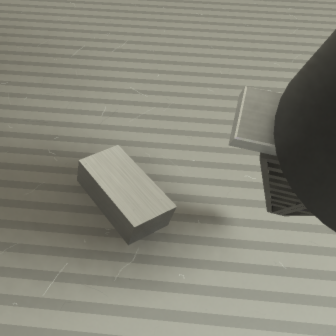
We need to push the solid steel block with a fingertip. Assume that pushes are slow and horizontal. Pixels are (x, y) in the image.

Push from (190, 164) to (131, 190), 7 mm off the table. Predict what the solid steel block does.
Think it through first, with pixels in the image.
In the image, it goes mostly left.
The center of mass is at (122, 192).
The push's line passes through the center of mass.
Pushing left, through the center of mass, slides it with almost no turn.
Answer: It slides along with almost no turn.
